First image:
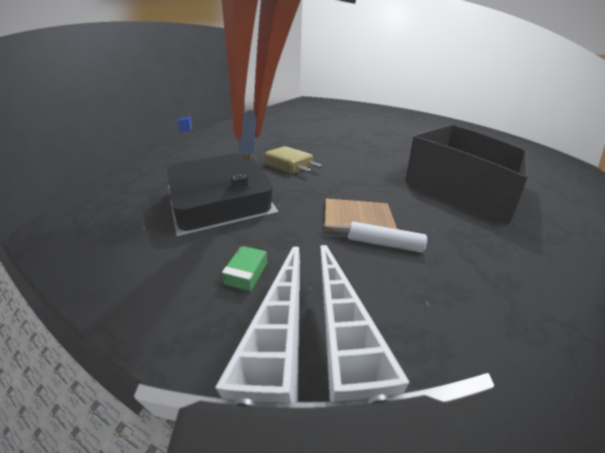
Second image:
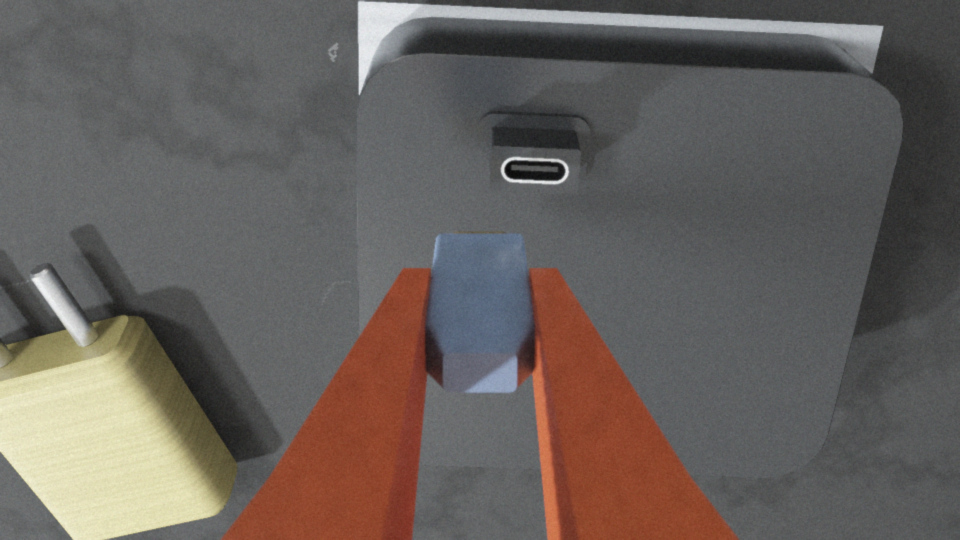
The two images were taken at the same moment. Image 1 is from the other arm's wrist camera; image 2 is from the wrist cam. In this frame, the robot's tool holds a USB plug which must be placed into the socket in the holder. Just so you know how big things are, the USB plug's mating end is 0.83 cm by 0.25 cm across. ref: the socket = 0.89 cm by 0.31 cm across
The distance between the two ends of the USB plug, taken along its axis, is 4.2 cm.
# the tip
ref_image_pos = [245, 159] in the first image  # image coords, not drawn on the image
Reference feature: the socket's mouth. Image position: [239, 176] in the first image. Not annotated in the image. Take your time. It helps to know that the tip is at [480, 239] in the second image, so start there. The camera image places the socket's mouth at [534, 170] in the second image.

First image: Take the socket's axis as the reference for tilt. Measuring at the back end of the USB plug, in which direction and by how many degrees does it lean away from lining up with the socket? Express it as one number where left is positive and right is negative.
-2°
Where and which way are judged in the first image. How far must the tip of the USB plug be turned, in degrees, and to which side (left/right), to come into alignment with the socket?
2 degrees, right
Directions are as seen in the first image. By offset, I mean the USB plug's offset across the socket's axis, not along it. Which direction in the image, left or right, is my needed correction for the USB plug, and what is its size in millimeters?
Left, 5.5 mm
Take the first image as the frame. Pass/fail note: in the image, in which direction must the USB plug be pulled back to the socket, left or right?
Left
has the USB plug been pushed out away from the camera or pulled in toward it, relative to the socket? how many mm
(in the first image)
pushed out away from the camera, 8.0 mm
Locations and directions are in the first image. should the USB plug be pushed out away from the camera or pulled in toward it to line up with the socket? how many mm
pulled in toward the camera, 8.0 mm
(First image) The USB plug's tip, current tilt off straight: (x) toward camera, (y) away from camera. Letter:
y
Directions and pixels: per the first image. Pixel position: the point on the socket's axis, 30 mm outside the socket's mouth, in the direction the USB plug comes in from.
[238, 141]
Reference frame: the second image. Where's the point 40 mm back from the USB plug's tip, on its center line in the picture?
[480, 364]
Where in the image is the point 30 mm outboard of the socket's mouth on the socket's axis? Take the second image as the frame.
[545, 268]
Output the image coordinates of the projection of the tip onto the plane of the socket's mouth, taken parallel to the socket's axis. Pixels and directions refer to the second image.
[480, 207]
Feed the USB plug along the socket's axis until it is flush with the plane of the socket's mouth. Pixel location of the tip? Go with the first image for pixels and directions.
[245, 171]
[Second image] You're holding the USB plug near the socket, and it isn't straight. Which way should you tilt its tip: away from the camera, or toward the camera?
toward
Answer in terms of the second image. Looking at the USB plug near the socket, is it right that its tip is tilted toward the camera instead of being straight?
No
